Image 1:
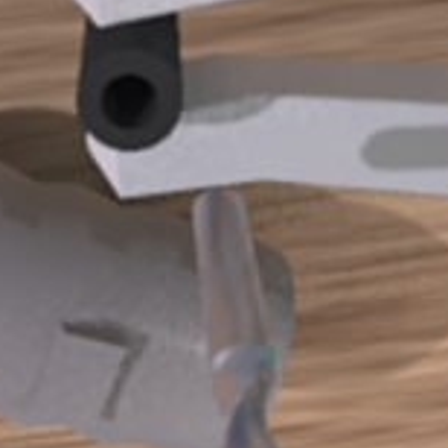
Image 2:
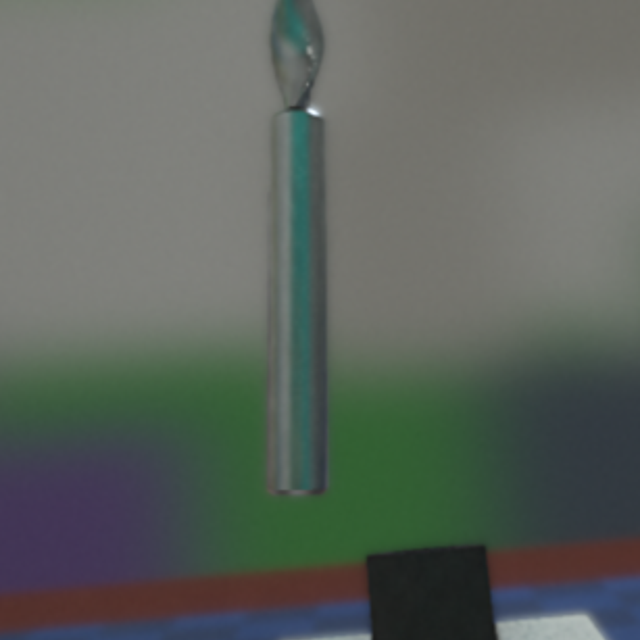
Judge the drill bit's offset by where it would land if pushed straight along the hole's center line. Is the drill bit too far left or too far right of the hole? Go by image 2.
left

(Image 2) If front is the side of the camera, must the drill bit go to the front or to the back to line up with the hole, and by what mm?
To the back, 8 mm.

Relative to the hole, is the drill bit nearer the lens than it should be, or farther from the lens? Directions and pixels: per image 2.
Nearer

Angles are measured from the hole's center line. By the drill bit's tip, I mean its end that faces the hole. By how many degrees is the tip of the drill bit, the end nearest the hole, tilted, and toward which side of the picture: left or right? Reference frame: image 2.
4° to the left

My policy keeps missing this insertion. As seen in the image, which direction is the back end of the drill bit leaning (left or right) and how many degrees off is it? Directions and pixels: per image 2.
Right, 4 degrees

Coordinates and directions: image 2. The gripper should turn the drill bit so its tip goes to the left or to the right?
So the tip goes to the right.
